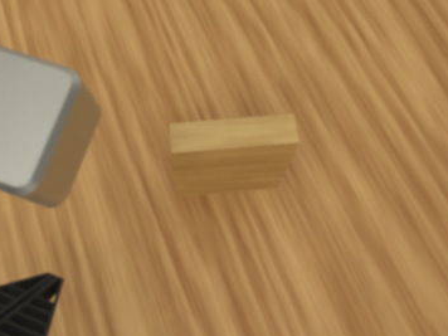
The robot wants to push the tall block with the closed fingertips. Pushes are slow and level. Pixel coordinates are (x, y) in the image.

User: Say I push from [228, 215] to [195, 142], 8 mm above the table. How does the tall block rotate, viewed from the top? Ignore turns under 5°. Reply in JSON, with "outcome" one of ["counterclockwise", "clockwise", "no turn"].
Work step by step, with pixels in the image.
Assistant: In the image, it goes mostly up.
The center of mass is at [229, 159]. Projected to the push's height, it's at [226, 176].
The push's line passes left of the center of mass.
Pushing up, left of the center of mass, turns it clockwise.
Answer: {"outcome": "clockwise"}
